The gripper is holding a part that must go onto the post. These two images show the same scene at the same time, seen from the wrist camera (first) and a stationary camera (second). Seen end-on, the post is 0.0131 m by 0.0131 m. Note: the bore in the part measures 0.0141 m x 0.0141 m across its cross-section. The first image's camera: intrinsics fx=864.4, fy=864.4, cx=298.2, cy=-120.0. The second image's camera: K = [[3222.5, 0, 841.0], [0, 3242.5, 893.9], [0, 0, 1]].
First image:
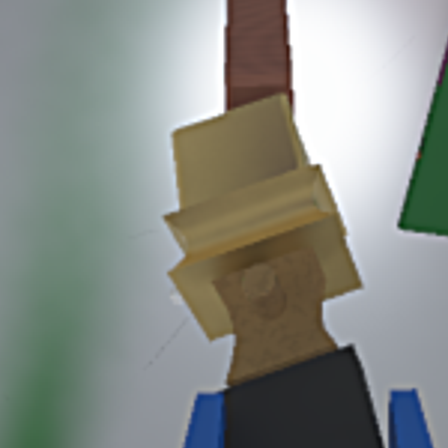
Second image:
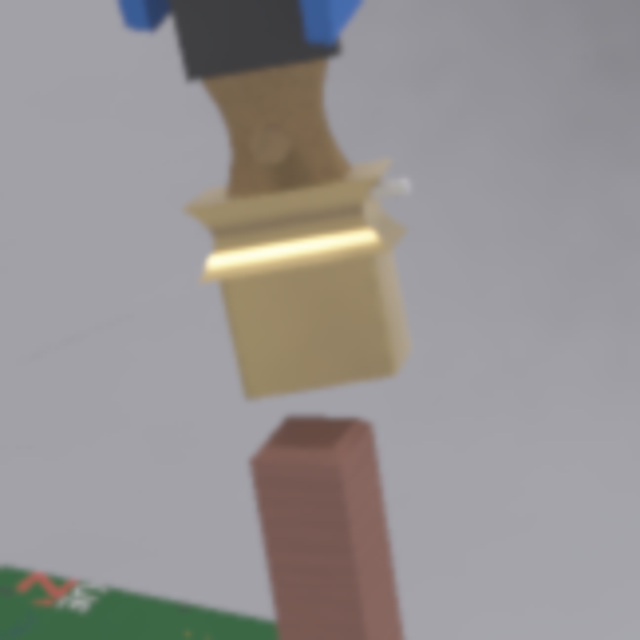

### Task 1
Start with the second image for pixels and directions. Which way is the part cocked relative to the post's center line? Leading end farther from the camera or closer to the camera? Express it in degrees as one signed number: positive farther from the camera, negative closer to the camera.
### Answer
-14
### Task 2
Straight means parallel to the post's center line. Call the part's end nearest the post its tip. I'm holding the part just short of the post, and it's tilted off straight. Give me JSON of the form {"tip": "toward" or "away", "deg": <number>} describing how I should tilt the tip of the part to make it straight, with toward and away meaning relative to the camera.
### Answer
{"tip": "away", "deg": 14}
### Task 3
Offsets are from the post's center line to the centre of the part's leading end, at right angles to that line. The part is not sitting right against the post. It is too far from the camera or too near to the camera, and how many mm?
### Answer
Too far from the camera, by 1 mm.
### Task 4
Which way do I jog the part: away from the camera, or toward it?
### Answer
toward
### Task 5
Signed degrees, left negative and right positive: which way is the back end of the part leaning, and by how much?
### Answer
-3°
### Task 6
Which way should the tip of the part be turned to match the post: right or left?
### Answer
Left
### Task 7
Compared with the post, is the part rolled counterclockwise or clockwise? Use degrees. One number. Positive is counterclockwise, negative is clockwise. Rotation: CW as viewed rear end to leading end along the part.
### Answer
15
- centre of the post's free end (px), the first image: [259, 109]
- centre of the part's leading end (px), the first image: [243, 147]
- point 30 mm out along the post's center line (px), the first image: [263, 230]
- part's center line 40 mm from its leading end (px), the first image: [289, 375]
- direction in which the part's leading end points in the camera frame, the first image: [-0.21, -0.53, 0.82]
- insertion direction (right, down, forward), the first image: [-0.06, -0.36, 0.93]
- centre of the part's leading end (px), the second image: [330, 375]
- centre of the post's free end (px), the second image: [310, 432]
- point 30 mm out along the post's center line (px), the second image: [276, 220]
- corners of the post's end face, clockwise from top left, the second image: [288, 414], [357, 417], [332, 449], [261, 446]
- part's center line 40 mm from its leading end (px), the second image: [266, 72]
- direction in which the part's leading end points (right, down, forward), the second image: [0.16, 0.93, 0.33]
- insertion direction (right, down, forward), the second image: [0.06, 0.84, 0.54]
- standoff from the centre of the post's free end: 7 mm
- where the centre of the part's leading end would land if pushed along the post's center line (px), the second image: [337, 424]
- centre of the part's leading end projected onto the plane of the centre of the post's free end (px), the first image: [243, 121]
